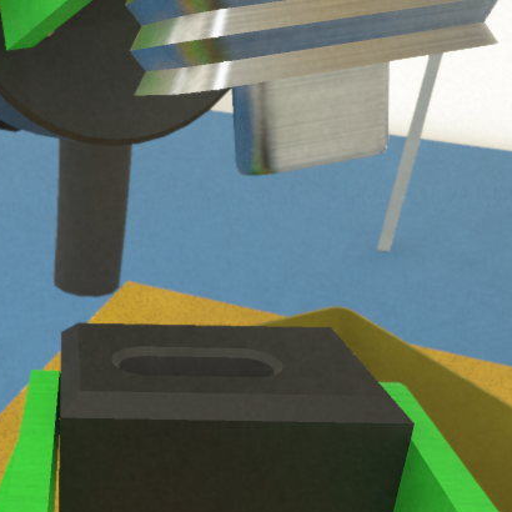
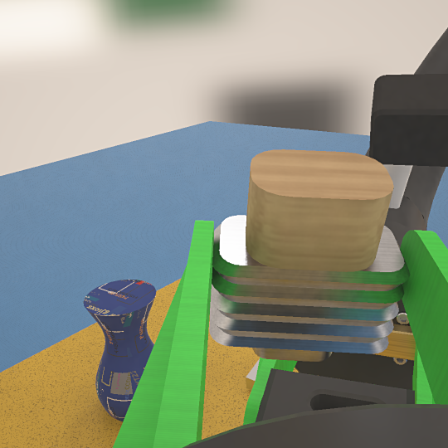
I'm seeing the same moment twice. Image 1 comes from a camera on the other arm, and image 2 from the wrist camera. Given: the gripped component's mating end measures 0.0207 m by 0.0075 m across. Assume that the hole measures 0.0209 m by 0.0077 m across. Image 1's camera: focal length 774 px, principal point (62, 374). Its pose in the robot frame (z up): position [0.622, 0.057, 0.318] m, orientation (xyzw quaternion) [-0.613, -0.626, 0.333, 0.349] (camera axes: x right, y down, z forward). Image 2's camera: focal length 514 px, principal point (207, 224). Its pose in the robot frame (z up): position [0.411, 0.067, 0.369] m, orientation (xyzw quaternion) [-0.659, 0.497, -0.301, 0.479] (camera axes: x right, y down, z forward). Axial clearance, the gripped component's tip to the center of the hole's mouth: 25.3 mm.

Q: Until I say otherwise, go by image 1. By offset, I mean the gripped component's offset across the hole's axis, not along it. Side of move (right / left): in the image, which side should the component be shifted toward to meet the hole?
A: Left
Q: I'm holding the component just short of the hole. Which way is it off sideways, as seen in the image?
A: Right.
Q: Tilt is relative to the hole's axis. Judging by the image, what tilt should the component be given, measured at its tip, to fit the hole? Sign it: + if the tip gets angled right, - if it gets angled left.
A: -9.4°
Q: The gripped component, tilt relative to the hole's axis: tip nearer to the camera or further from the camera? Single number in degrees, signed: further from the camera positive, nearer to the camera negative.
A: -0.7
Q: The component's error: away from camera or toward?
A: Away from the camera.
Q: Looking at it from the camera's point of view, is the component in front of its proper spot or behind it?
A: behind
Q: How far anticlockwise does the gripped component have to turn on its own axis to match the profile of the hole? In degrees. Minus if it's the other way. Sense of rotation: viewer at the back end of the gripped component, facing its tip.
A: -15.2
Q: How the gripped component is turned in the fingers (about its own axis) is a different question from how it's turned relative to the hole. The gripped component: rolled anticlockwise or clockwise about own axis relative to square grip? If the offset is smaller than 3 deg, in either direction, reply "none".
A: none
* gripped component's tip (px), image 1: (312, 162)
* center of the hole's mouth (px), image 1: (196, 361)
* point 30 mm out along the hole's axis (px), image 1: (219, 129)
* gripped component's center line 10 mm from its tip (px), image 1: (310, 80)
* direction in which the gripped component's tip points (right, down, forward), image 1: [0.14, 0.92, 0.36]
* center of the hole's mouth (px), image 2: (347, 405)
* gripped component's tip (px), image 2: (291, 349)
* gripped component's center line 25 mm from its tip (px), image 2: (303, 275)
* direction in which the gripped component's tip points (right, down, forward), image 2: [-0.02, 0.83, 0.56]
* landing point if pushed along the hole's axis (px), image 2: (294, 417)
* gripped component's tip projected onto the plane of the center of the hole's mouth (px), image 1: (285, 342)
